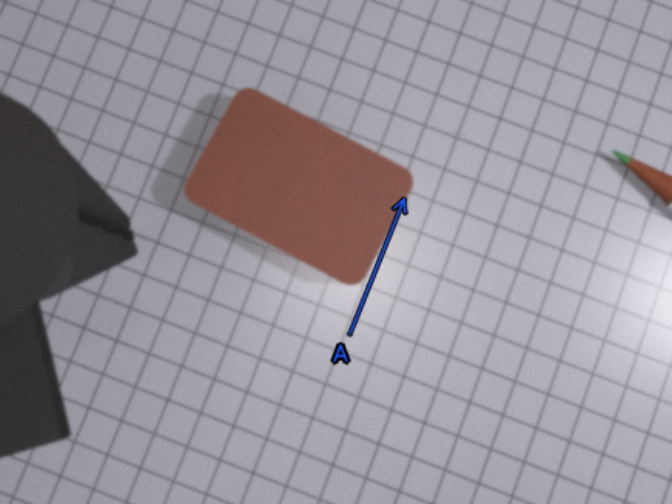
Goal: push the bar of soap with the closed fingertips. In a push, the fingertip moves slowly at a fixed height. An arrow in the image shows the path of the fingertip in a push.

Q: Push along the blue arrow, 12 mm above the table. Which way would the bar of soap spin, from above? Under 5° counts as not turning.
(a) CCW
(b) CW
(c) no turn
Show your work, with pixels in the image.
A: The push goes from [349, 334] to [403, 199].
In the image, it goes mostly up.
The center of mass is at [301, 189].
The push's line passes right of the center of mass.
Pushing up, right of the center of mass, turns it counterclockwise.
Answer: a
